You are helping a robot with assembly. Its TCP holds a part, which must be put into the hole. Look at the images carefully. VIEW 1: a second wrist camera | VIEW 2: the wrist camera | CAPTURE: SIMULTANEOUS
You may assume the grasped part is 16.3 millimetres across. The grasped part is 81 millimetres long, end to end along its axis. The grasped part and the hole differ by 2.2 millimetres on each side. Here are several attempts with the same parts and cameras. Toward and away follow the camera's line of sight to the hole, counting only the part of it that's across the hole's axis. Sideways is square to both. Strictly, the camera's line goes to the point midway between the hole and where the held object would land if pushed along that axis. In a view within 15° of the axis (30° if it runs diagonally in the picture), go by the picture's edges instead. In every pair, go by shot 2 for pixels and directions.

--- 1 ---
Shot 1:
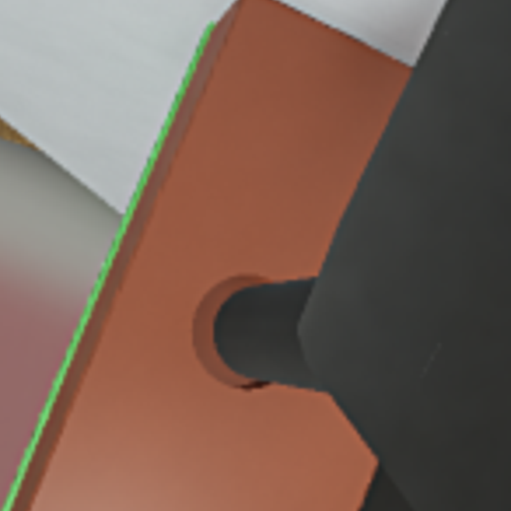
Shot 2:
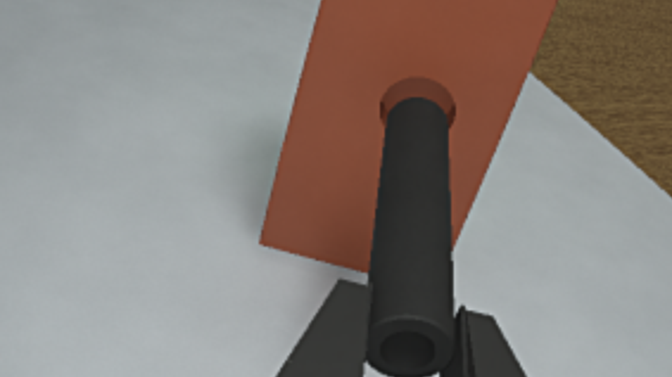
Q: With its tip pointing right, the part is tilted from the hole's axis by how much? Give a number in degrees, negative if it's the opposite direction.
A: 0
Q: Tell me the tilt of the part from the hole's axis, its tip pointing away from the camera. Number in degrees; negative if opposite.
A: 0
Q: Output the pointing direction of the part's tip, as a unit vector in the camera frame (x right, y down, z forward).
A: [0.01, -0.49, 0.87]

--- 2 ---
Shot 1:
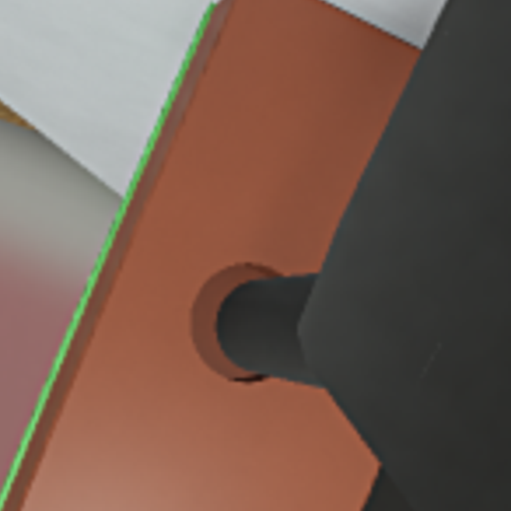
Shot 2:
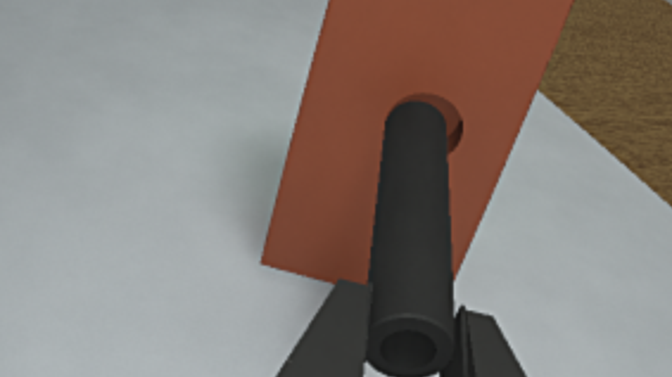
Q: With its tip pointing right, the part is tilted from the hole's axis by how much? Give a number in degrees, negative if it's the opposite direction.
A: 0
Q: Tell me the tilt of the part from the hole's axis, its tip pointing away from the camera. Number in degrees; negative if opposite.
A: 0
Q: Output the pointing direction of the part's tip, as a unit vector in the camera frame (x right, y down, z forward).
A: [0.00, -0.47, 0.88]

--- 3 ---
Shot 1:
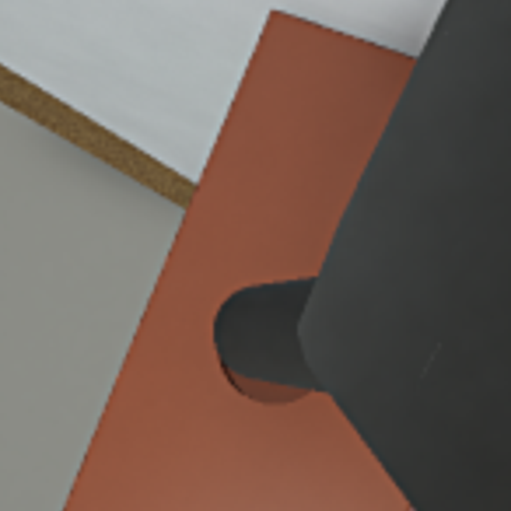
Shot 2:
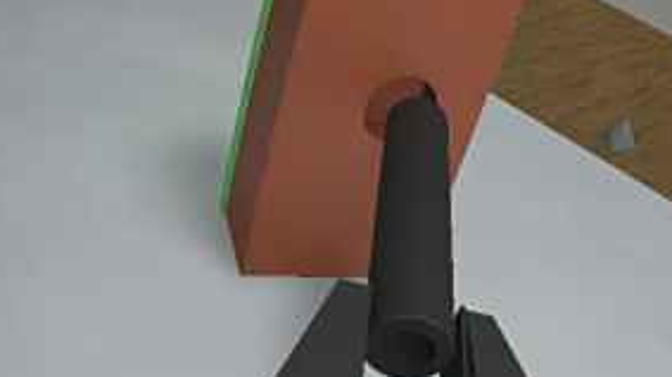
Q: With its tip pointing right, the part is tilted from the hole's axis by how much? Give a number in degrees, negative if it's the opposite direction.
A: 16
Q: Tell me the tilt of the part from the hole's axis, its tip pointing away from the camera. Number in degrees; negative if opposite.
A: 15
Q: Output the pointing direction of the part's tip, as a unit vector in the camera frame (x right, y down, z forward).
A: [0.01, -0.49, 0.87]
